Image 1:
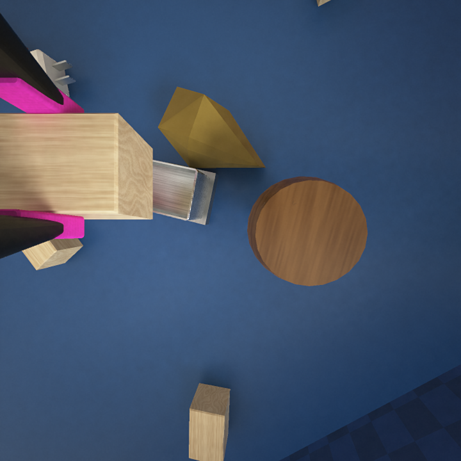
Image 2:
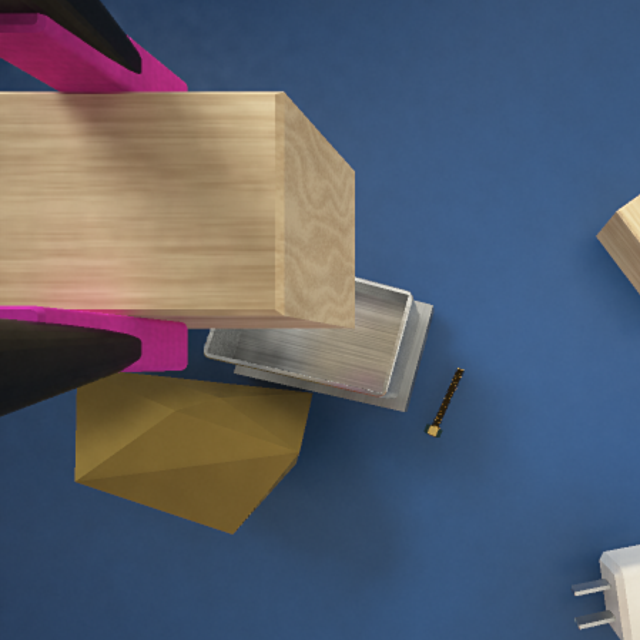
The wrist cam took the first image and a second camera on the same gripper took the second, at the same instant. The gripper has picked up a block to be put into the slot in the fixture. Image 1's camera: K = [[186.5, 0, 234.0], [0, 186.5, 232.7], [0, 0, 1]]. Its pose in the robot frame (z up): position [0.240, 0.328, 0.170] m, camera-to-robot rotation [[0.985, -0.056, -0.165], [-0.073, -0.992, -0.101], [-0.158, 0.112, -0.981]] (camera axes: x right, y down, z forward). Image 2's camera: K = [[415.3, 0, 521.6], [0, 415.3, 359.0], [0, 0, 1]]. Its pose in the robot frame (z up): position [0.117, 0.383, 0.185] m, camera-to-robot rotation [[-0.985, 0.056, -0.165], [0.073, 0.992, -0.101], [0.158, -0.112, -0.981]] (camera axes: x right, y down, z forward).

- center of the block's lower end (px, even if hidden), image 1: x=97, y=184
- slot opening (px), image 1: x=156, y=187
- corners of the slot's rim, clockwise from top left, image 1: x=126, y=155, x=195, y=170, x=186, y=218, x=120, y=202
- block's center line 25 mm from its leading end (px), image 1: x=42, y=165
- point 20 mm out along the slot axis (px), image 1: x=138, y=183
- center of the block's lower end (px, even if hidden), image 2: x=230, y=251
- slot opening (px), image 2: x=312, y=322
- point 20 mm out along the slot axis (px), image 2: x=288, y=308
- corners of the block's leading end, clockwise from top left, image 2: x=109, y=177, x=352, y=177, x=352, y=325, x=109, y=325
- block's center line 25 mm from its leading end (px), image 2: x=115, y=208
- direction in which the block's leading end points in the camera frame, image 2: [0.00, 0.00, 1.00]
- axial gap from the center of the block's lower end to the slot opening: 50.6 mm
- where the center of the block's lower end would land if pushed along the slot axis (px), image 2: x=311, y=307
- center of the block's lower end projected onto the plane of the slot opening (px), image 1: x=157, y=194

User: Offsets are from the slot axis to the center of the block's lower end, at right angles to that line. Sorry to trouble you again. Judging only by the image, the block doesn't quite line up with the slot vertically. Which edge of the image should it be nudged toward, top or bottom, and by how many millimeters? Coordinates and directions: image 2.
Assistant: Bottom, 5.2 mm

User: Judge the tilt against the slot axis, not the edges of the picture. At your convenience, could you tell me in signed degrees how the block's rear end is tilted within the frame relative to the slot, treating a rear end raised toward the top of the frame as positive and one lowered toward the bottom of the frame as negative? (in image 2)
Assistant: -6°

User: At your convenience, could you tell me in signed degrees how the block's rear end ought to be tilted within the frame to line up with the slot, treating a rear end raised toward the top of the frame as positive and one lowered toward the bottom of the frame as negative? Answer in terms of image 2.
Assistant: +6°

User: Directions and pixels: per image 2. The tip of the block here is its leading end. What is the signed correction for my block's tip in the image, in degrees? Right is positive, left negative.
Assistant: -9°

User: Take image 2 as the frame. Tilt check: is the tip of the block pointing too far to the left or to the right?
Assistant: right

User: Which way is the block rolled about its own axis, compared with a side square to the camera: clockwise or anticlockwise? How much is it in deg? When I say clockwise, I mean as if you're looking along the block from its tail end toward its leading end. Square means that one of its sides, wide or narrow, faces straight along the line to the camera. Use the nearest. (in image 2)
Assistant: anticlockwise, 20°

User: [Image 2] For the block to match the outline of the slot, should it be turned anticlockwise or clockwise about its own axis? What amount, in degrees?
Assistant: clockwise, 14°

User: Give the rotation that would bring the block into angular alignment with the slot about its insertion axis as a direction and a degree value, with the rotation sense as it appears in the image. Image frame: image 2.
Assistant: clockwise 14 deg

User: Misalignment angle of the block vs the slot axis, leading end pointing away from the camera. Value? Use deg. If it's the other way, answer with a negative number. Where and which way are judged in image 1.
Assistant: 8

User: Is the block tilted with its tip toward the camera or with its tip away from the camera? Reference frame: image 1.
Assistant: It's tilted 8° with its tip away from the camera.
